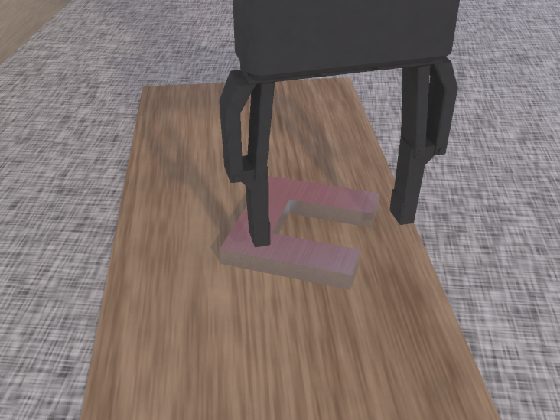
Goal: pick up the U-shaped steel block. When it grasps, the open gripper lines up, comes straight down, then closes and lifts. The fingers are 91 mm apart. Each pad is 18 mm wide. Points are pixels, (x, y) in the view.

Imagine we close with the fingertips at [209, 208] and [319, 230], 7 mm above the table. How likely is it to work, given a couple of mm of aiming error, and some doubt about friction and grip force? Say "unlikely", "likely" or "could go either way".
could go either way
